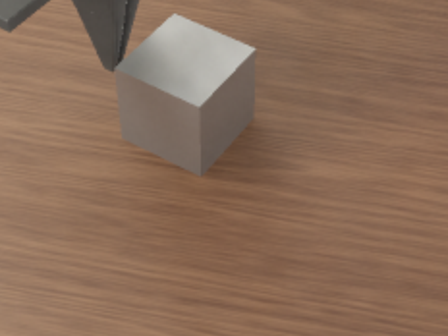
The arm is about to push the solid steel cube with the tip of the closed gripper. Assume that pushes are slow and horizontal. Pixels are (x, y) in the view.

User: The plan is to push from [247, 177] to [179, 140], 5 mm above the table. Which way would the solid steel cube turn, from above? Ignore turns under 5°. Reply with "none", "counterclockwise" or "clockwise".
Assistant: clockwise
